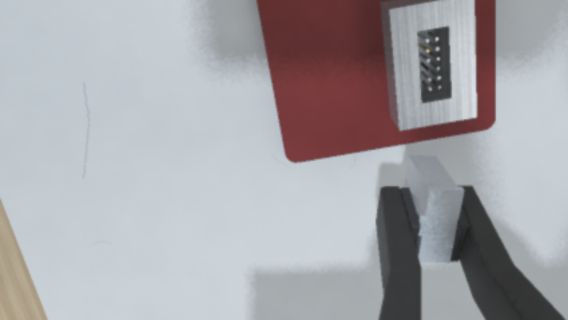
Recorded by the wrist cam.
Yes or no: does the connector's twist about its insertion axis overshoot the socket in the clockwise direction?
Yes
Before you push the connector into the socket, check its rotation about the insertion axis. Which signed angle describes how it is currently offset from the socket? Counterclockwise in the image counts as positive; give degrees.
-12.1°
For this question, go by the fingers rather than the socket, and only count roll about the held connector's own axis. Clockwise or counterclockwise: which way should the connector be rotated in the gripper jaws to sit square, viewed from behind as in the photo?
Counterclockwise
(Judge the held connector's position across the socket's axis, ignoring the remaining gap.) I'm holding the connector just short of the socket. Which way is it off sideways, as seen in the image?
Left.
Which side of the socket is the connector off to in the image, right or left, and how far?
Left, 2.8 mm
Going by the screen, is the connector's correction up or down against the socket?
The correction is up on the screen.
